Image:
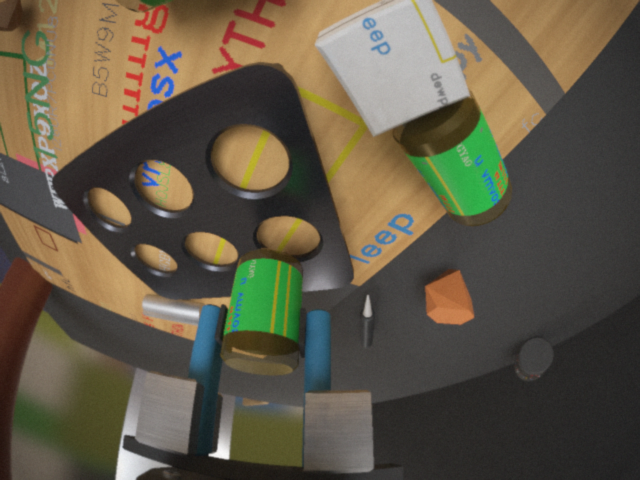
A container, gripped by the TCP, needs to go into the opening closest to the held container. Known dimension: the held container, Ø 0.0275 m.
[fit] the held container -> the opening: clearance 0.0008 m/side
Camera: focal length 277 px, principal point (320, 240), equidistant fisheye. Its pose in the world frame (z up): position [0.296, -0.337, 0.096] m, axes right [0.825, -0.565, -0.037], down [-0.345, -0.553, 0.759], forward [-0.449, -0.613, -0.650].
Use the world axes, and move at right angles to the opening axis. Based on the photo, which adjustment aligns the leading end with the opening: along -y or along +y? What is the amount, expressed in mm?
3.8 mm -y
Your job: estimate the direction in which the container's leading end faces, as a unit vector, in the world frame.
[-0.02, 0.02, -1.00]
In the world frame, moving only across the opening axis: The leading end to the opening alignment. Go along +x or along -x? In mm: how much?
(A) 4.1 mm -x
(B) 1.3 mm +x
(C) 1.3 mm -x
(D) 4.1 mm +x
D
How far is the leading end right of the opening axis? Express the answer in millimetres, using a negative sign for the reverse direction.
-5.6
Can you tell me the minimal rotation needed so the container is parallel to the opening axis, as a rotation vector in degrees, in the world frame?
[-1, -1, 0]
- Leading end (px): (271, 265)
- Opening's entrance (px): (287, 242)
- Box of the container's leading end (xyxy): [243, 248, 298, 280]
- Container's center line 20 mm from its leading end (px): (265, 308)
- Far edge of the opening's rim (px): (284, 260)
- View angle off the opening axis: 50°
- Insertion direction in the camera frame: [0.04, -0.76, 0.65]
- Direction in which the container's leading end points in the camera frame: [0.01, -0.76, 0.65]
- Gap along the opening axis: 14.0 mm
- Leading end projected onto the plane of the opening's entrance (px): (275, 240)
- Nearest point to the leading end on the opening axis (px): (284, 267)
